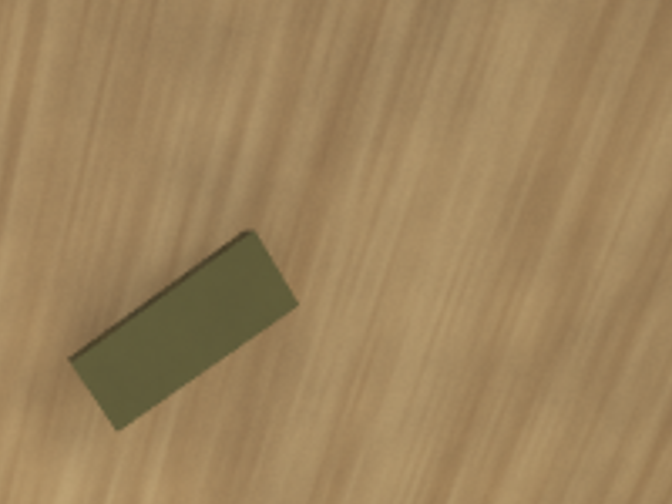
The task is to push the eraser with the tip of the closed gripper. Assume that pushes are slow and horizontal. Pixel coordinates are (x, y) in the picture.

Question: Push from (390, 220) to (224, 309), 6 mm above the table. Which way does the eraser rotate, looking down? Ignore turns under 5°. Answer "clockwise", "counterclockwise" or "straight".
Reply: straight
